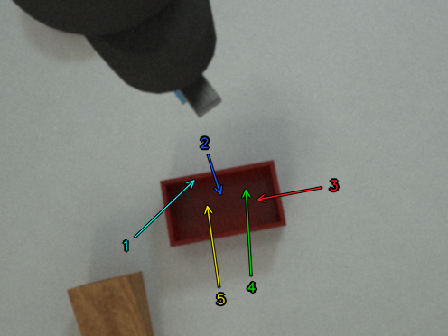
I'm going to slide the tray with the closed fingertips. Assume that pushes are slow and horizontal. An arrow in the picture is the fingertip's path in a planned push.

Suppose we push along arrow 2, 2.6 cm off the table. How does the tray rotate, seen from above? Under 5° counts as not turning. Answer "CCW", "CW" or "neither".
neither
